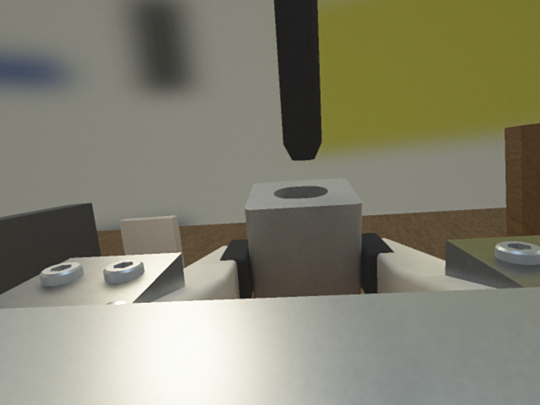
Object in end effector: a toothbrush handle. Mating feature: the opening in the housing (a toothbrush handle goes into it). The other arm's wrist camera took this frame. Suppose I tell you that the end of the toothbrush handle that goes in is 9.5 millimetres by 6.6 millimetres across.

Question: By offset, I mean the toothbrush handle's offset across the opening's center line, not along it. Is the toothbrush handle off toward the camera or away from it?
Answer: away
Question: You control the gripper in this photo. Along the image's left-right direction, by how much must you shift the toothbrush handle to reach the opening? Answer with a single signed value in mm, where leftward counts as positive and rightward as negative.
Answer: +1.0 mm
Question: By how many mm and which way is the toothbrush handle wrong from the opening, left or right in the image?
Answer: 1.0 mm right
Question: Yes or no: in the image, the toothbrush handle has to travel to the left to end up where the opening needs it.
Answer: Yes
